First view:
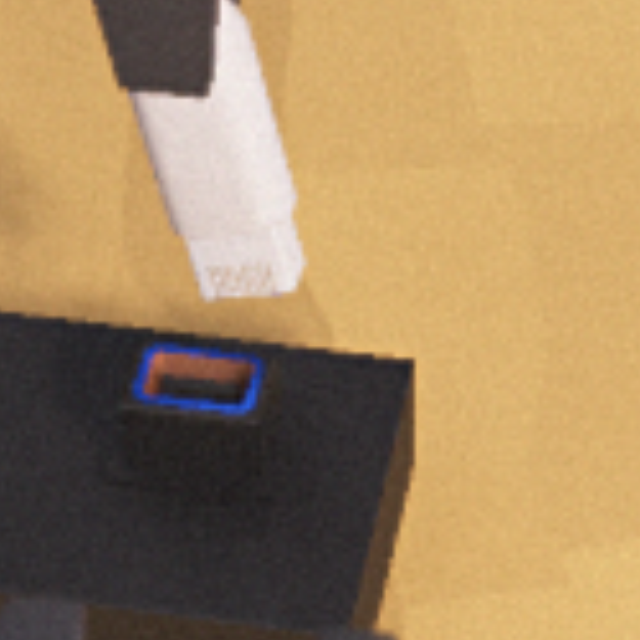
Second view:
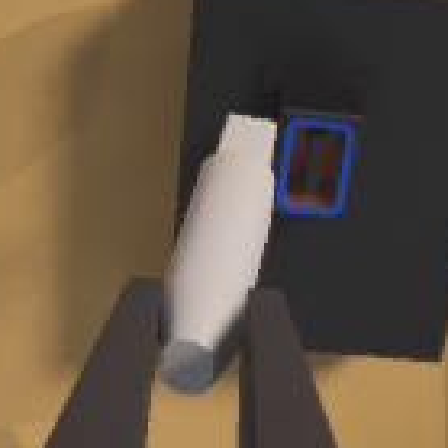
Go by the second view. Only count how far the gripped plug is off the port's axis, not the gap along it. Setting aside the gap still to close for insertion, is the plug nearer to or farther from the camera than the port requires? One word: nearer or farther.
nearer

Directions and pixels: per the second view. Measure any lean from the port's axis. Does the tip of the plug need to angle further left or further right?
Further left

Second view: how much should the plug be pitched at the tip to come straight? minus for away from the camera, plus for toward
-13°

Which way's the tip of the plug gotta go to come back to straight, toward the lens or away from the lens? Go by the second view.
Away

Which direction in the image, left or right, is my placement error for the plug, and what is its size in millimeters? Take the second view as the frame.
Left, 7.8 mm

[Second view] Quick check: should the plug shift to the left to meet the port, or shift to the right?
It should shift to the right.

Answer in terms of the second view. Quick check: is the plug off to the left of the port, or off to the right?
It's off to the left.
